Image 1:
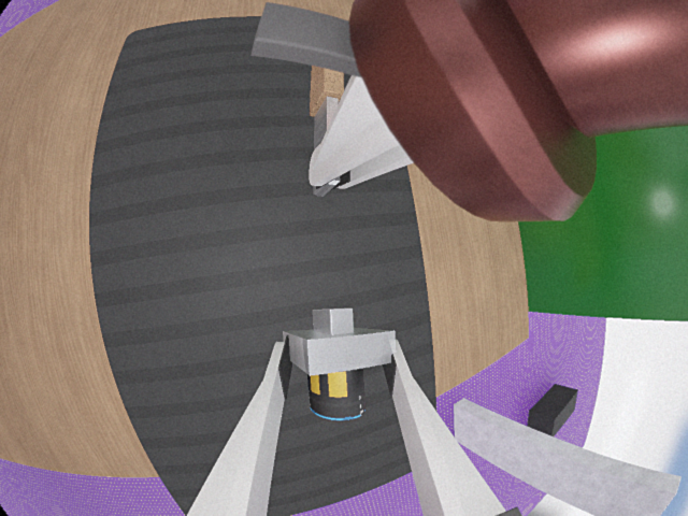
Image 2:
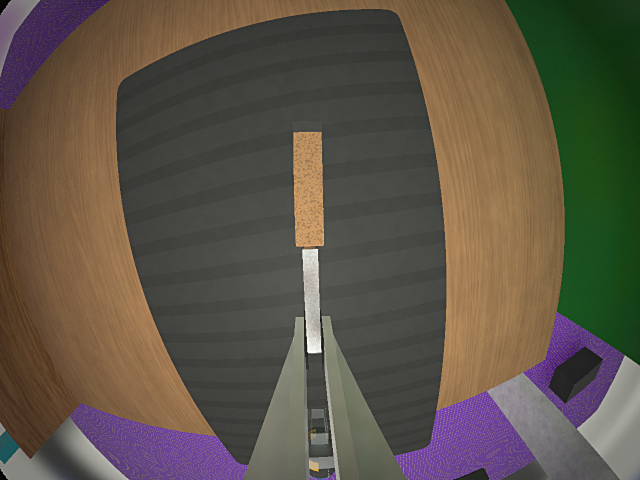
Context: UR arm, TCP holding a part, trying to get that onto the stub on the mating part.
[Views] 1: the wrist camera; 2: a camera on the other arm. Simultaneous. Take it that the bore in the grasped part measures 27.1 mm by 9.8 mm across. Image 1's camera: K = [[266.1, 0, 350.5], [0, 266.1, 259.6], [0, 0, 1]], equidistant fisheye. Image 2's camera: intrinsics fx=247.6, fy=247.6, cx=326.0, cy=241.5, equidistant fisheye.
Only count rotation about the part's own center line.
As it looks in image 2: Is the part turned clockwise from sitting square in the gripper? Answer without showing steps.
No
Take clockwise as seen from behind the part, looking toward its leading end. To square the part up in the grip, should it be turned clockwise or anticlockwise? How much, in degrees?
Anticlockwise, 22.0°
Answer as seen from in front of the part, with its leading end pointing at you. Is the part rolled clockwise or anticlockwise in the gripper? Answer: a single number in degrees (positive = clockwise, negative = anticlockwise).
-22.0
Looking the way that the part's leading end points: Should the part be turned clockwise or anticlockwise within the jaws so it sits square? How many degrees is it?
Anticlockwise, 22.0°
